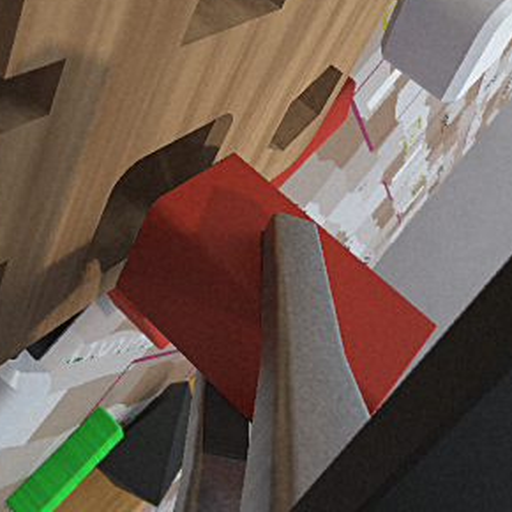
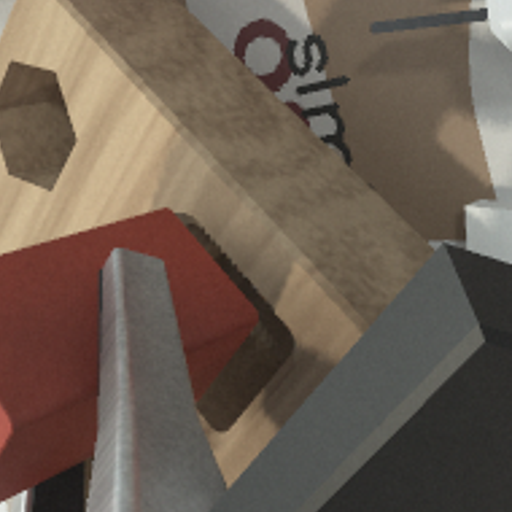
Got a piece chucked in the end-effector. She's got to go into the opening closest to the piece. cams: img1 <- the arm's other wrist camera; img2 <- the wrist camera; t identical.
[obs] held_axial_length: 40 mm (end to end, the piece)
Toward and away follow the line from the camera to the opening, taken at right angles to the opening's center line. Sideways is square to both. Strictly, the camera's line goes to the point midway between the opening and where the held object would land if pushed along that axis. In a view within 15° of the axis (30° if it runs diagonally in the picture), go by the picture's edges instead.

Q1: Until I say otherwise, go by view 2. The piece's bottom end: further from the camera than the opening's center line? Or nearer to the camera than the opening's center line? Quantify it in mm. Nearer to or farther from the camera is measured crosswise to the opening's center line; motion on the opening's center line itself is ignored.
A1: Nearer, 2 mm
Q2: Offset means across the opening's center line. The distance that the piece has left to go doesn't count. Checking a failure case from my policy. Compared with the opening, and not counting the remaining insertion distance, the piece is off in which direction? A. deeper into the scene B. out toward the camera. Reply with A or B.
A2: B
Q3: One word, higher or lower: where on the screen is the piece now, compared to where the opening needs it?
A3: higher
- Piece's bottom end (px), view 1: [176, 218]
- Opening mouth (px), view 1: [157, 198]
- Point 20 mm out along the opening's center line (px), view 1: [252, 286]
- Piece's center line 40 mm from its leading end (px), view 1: [373, 401]
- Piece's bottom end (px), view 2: [180, 305]
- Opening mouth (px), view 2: [196, 332]
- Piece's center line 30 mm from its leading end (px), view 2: [11, 372]
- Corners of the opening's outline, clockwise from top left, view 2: [181, 218], [291, 347], [211, 445], [117, 319]
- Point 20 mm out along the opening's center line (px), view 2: [94, 376]
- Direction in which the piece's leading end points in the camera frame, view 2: [0.74, -0.12, 0.66]
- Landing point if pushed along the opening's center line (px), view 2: [194, 299]
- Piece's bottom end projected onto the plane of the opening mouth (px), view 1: [163, 206]
